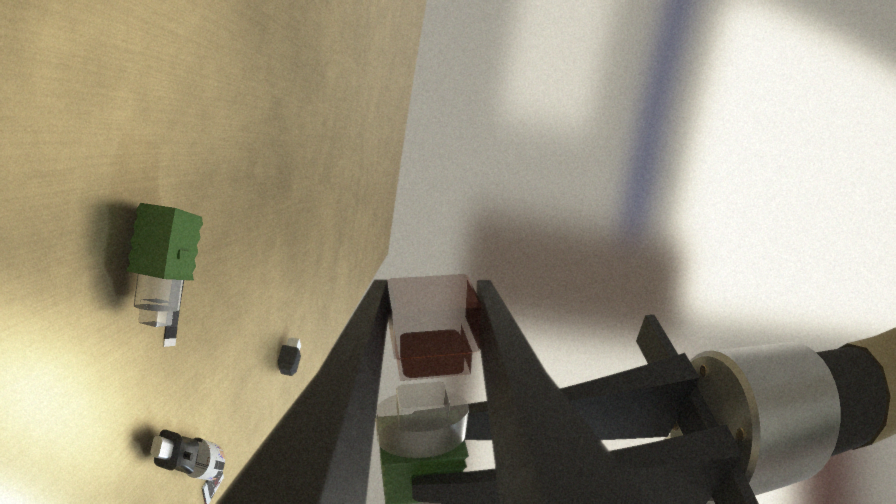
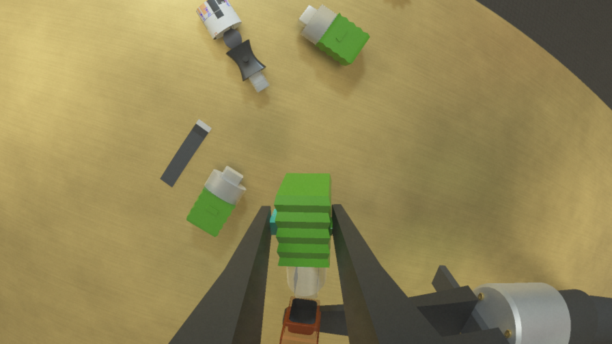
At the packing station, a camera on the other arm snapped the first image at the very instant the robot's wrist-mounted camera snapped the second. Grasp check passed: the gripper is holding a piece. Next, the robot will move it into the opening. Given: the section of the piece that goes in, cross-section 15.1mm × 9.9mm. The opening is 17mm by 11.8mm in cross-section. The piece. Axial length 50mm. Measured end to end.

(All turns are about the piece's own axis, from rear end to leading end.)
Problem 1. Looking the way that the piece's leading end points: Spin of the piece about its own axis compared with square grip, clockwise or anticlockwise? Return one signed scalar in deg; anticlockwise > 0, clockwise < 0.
-6.2

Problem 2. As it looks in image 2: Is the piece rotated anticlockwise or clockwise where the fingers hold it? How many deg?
Clockwise, 6.2°

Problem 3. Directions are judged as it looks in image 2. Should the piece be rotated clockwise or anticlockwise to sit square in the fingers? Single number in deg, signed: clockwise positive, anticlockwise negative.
-6.2

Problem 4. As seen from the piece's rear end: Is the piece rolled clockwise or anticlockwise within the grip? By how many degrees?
Clockwise, 6.2°
